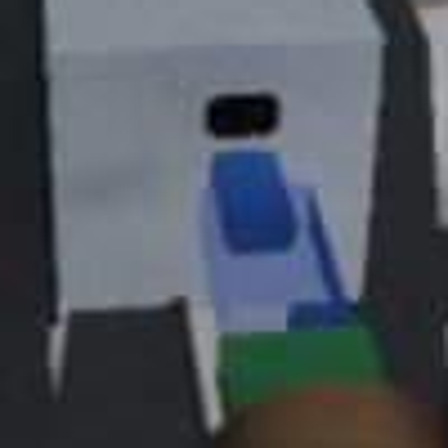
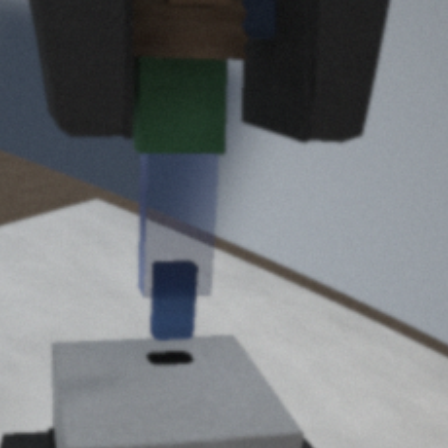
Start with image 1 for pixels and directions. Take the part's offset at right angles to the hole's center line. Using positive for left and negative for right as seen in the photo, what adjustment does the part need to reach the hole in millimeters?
-1 mm
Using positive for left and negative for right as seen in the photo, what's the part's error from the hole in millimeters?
+1 mm
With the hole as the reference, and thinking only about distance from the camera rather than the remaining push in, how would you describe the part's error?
Further from the camera than the target
